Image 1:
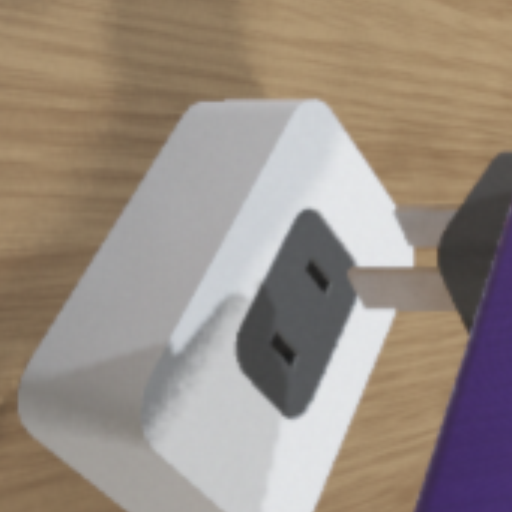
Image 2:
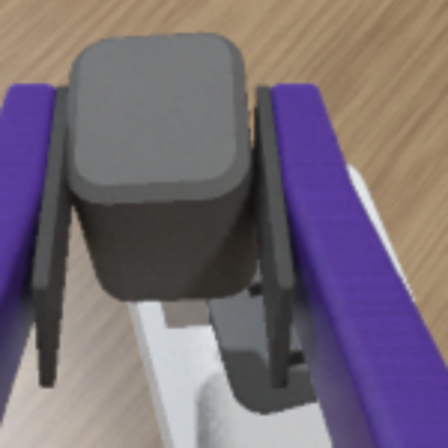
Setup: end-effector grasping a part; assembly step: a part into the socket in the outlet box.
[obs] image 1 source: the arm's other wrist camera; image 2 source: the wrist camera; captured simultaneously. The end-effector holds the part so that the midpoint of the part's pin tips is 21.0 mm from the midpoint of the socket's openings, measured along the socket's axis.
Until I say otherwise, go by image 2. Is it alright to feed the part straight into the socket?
Not yet. Tilt the part's tail end 4° right and 2° to the far side, pivoting on its tip. Turn it 15° counterclockwise, as seen from its tail end. Move the part 14.7 mm right and 5.1 mm to the far side. Then push it straight in.
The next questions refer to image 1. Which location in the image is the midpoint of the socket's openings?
(303, 312)
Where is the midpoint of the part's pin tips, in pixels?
(379, 256)
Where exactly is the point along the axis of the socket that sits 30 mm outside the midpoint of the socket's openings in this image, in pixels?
(478, 322)
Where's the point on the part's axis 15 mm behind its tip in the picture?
(472, 255)
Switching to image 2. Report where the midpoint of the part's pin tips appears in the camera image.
(187, 281)
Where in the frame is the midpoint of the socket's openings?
(281, 320)
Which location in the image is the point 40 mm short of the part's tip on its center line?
(160, 136)
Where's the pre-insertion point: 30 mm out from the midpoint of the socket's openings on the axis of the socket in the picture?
(292, 226)
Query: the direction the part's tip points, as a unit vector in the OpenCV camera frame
[0.10, 0.66, 0.75]
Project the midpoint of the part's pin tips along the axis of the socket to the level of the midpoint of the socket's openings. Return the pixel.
(188, 343)
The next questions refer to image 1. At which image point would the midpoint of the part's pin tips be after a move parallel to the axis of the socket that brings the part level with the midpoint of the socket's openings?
(253, 251)
